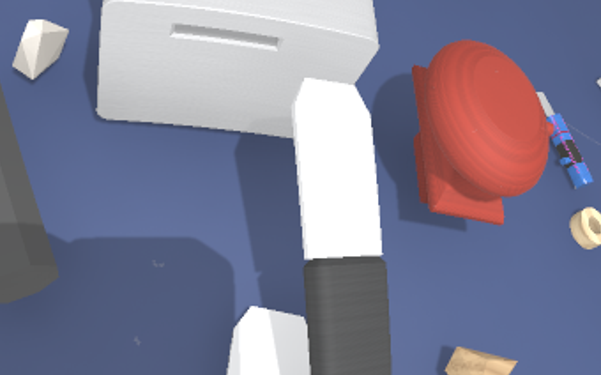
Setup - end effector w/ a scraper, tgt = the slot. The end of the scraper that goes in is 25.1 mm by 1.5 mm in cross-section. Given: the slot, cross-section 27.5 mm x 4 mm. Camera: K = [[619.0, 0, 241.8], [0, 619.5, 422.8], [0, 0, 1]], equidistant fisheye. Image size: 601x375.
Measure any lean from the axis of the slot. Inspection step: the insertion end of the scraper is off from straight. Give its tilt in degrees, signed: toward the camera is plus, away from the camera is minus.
20°

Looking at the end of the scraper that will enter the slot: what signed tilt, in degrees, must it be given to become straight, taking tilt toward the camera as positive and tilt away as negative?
-20°

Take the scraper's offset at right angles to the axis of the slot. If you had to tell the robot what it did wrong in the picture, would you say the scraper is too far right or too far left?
I'd say it's too far right.

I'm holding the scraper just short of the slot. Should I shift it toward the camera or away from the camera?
I should shift it toward the camera.

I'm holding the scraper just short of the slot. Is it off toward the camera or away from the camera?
It's off away from the camera.

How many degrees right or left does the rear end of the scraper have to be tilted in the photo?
4° left.

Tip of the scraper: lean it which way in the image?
Right

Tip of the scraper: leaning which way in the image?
Left
